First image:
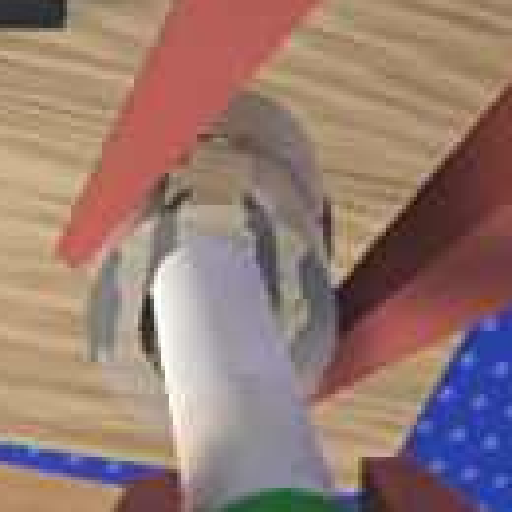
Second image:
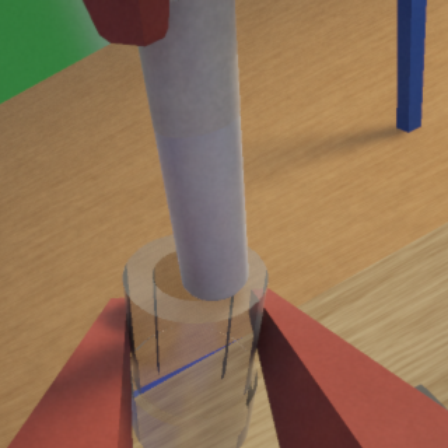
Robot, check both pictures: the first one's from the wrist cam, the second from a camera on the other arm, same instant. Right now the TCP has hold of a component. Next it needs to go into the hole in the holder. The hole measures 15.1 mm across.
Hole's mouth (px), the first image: [210, 328]
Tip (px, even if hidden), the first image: [207, 287]
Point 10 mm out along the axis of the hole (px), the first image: [209, 367]
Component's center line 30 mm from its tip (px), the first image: [245, 442]
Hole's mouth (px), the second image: [194, 273]
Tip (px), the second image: [215, 280]
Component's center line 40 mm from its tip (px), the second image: [184, 19]
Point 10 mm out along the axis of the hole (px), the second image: [195, 225]
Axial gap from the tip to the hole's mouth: 1 mm
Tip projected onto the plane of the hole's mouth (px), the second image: [215, 284]
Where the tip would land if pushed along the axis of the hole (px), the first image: [207, 284]
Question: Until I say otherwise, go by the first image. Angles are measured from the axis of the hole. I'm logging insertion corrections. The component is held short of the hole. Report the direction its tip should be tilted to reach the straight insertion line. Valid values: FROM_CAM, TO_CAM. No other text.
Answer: FROM_CAM
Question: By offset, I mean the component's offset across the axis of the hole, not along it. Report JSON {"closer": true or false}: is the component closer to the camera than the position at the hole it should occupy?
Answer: {"closer": true}
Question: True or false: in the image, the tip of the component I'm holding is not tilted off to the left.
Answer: False
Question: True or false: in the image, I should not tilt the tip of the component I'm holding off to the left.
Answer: True
